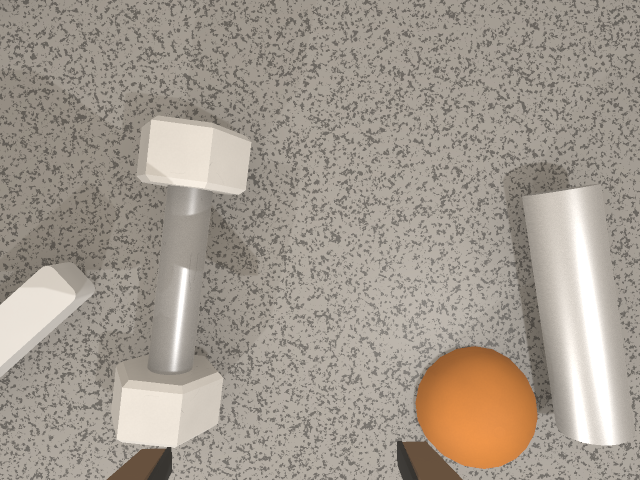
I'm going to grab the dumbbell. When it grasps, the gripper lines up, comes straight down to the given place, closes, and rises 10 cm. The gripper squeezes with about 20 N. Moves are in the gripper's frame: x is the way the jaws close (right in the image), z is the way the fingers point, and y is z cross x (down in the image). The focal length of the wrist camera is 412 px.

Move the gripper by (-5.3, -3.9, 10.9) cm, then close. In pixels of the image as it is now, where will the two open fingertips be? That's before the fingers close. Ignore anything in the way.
(138, 281) and (262, 279)

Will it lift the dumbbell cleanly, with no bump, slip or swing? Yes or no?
Yes

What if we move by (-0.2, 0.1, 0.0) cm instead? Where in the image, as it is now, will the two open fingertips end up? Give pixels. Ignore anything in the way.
(164, 462) and (389, 456)

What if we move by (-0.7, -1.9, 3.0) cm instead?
(176, 364) and (360, 360)

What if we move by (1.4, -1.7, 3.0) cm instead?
(233, 368) and (415, 364)

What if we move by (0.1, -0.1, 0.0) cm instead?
(175, 454) and (399, 448)

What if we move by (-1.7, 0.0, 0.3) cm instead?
(122, 454) and (342, 448)

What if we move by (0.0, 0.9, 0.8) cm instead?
(180, 472) and (391, 466)
